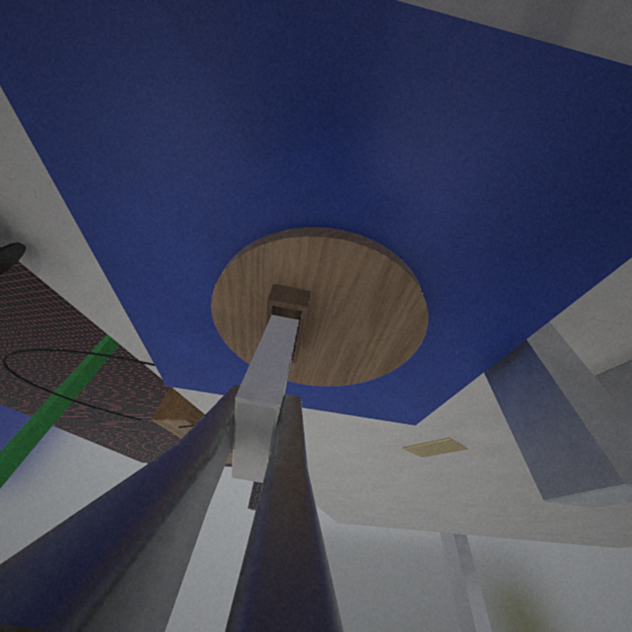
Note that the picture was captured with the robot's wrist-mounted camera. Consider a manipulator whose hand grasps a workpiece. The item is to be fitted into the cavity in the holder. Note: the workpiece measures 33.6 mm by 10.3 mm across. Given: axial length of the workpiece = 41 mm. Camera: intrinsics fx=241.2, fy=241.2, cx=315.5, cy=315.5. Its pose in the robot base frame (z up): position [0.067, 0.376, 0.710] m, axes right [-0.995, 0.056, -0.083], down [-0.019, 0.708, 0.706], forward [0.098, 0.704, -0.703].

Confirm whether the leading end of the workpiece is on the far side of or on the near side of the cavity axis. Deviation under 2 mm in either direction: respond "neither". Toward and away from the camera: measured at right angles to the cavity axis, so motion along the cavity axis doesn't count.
neither

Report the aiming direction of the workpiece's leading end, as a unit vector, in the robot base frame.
[0.05, 0.28, -0.96]

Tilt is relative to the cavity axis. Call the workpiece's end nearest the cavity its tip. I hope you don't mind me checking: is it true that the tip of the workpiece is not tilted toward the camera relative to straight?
Yes

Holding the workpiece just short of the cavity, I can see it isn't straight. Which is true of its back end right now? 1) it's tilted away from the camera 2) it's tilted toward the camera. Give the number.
2

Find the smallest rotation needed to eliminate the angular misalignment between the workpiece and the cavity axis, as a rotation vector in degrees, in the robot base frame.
[-16, 3, 0]

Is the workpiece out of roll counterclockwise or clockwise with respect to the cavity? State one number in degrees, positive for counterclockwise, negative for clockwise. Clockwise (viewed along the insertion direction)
0
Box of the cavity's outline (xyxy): [268, 305, 302, 361]
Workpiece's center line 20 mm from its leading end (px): [269, 387]
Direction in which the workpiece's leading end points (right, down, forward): [0.05, -0.48, 0.88]
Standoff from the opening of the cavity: 8.5 mm
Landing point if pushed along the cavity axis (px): [283, 335]
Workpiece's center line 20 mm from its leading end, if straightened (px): [269, 397]
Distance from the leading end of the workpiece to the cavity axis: 0.5 mm
